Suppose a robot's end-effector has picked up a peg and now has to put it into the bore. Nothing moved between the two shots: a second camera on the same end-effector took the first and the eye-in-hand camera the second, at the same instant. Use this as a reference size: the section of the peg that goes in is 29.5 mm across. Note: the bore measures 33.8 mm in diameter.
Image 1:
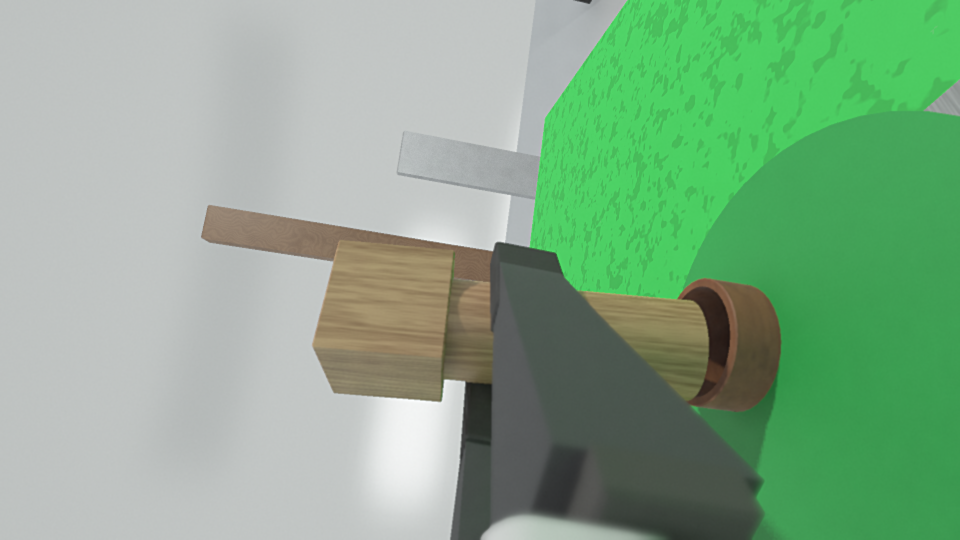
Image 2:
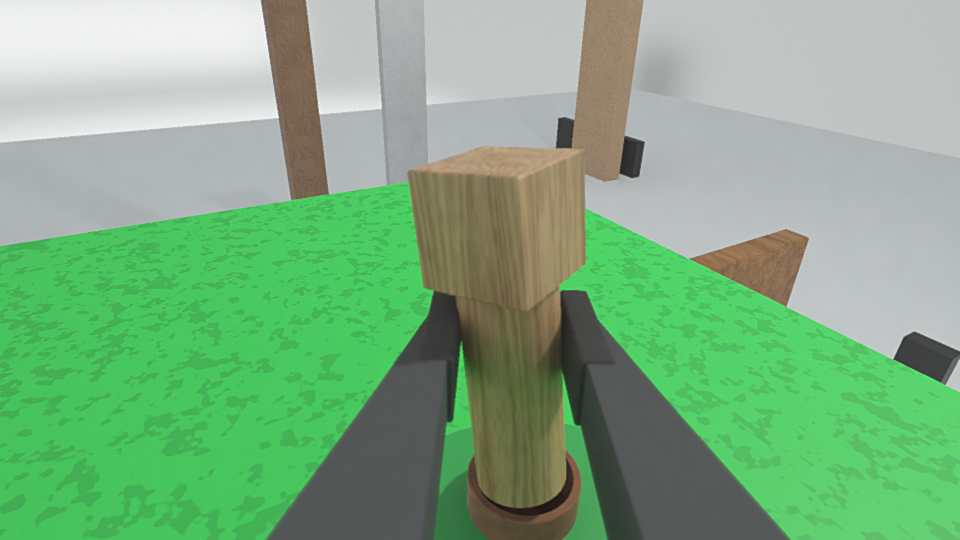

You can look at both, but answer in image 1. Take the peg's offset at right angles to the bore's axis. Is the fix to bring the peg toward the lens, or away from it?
Away from the lens, 2.8 mm.
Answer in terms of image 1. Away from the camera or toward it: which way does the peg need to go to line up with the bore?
away
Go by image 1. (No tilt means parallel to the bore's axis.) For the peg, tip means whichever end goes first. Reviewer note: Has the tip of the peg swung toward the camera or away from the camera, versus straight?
The tip has swung 8° toward the camera.
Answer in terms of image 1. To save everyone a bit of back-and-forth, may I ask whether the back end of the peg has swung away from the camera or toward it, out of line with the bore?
Away
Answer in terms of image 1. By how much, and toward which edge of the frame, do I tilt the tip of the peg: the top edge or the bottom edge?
3° toward the bottom edge
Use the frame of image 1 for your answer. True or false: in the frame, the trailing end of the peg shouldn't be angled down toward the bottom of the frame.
True
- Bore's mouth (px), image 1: [695, 341]
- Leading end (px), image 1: [686, 349]
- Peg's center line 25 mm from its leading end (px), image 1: [602, 342]
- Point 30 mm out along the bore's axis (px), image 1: [602, 327]
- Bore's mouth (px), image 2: [524, 473]
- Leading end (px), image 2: [521, 472]
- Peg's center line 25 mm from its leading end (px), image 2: [516, 410]
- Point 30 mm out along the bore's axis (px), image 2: [529, 405]
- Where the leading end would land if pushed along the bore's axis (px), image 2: [520, 482]
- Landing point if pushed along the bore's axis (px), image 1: [699, 351]
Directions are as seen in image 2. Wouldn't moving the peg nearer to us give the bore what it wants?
No
